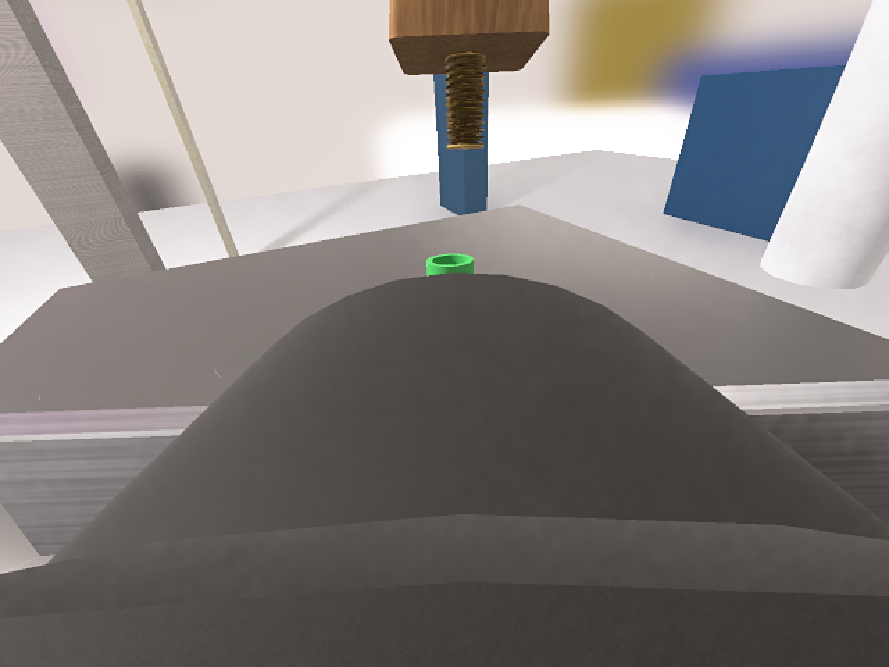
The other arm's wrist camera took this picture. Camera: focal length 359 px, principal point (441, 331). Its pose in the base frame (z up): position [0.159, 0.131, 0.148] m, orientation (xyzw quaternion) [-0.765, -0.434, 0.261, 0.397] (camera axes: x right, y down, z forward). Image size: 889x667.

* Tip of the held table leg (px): (465, 148)
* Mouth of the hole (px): (449, 259)
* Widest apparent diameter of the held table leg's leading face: 37 px
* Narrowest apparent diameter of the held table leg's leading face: 2 px
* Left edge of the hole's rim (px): (432, 260)
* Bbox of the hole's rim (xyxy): [432, 255, 467, 265]
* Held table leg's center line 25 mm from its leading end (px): (465, 25)
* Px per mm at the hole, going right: 3.4
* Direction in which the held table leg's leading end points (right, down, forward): [0.03, 0.91, 0.42]
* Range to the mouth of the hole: 10.7 cm
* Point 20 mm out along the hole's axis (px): (446, 186)
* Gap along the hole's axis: 2.88 cm
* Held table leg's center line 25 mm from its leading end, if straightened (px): (462, 23)
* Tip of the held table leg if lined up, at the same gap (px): (445, 149)
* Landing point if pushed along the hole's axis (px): (467, 258)

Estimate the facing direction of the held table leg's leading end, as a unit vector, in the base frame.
[0.12, -0.10, -0.99]

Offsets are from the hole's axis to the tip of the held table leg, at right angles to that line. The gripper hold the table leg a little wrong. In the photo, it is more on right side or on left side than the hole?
Right side

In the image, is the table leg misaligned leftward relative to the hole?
No

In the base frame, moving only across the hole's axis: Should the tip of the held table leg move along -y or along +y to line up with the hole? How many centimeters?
-y, 0.46 cm

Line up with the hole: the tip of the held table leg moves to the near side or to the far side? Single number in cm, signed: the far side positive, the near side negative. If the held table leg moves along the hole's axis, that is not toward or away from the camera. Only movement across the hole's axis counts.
-0.04
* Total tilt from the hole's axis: 3 degrees
